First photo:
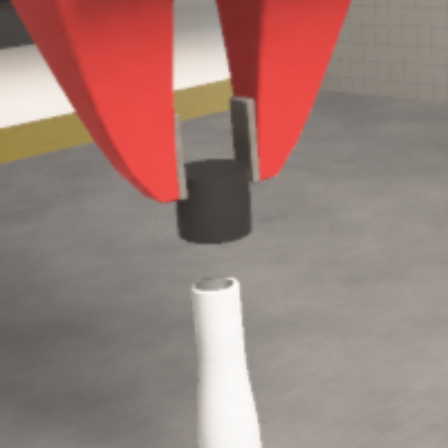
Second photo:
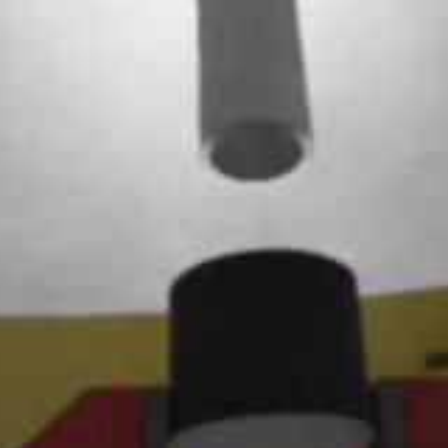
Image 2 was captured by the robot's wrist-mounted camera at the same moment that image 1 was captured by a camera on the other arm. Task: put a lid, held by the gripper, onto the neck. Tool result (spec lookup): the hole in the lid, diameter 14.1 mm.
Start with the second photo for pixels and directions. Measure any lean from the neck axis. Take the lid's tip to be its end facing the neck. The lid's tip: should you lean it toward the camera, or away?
away
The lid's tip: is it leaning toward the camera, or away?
toward
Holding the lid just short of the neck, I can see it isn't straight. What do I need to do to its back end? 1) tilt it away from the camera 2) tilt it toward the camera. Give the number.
2
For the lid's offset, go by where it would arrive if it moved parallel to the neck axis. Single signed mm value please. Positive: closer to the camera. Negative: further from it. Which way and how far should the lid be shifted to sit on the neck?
2.8
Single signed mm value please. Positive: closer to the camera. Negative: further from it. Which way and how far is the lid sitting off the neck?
-2.8
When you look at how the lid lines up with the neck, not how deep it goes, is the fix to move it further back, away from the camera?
No
